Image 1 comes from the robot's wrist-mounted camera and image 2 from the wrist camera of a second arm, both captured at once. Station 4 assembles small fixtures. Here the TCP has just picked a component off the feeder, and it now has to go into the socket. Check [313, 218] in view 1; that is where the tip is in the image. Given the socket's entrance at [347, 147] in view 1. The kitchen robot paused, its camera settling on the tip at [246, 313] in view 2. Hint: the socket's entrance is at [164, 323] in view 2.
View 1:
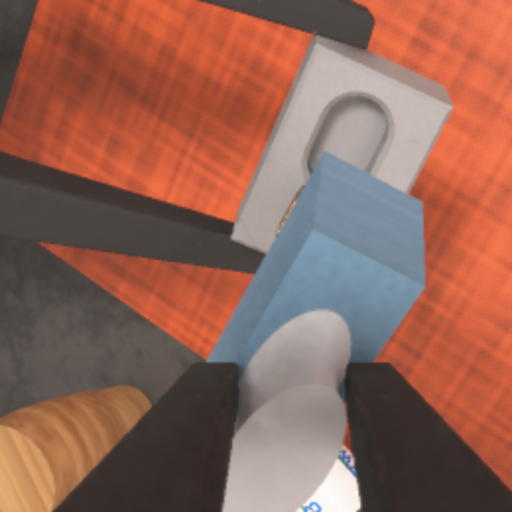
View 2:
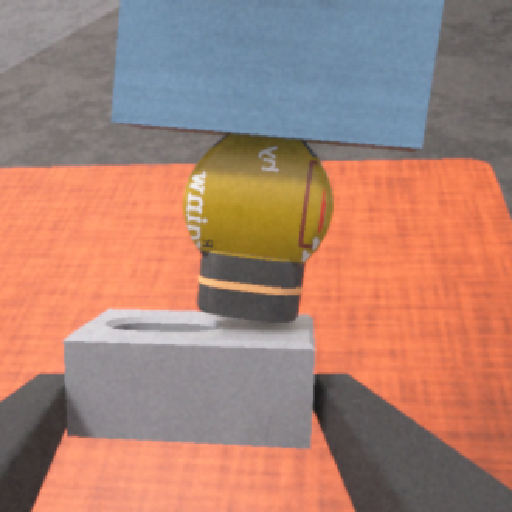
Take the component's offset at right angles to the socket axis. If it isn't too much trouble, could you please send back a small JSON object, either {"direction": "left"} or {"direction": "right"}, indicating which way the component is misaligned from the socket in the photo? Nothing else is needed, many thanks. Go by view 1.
{"direction": "left"}
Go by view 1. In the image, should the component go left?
No
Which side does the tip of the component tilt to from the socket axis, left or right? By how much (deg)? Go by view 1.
right, 2.9°
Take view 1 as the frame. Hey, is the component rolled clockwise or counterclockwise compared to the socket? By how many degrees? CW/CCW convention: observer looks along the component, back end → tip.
clockwise, 3.7°
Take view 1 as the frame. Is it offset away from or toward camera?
Away
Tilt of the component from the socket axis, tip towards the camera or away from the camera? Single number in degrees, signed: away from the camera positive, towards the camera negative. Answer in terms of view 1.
-4.5
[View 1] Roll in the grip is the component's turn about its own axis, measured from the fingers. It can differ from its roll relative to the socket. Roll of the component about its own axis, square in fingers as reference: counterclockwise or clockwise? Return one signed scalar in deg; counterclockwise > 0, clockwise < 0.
-27.1
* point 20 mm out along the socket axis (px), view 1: [349, 186]
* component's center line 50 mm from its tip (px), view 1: [289, 381]
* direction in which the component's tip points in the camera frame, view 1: [0.08, -0.56, 0.82]
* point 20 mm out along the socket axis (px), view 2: [163, 197]
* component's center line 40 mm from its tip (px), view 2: [277, 43]
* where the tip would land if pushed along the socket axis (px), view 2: [246, 326]
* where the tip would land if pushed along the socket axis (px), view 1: [314, 214]
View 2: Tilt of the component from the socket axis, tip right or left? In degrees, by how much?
left, 5.1°
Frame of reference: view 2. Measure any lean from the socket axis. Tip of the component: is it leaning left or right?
Left.
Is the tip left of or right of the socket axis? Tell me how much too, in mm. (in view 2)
right, 13 mm
